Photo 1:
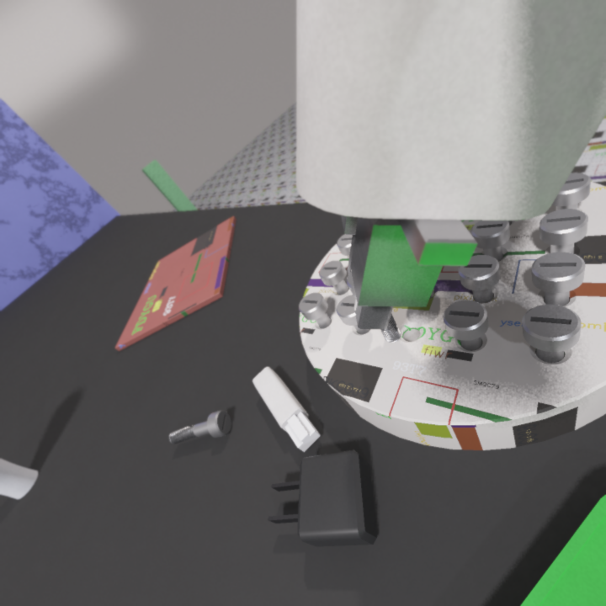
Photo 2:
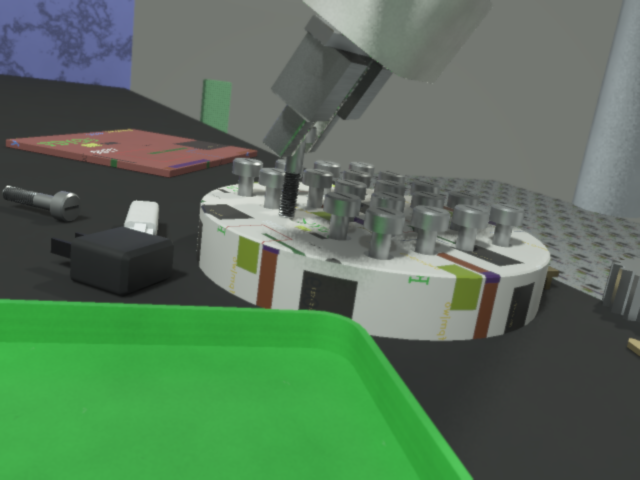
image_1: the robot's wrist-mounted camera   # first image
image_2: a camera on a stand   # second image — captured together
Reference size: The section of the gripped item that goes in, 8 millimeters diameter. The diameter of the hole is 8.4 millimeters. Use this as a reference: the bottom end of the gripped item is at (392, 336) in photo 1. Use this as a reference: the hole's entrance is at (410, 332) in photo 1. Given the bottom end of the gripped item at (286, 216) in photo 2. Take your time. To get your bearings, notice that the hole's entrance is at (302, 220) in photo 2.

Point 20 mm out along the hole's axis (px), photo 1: (397, 305)
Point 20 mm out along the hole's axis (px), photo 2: (307, 177)
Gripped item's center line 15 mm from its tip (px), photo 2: (291, 184)
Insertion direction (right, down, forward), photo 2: [-0.13, 0.96, 0.26]
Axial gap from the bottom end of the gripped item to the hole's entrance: 0 mm
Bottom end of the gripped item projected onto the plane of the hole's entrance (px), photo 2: (286, 216)
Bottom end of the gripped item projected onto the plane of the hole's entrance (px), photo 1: (393, 336)

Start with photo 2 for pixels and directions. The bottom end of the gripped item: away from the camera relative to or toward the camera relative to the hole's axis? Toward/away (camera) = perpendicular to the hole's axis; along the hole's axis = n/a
Away

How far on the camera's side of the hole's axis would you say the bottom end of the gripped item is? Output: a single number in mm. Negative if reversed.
-4
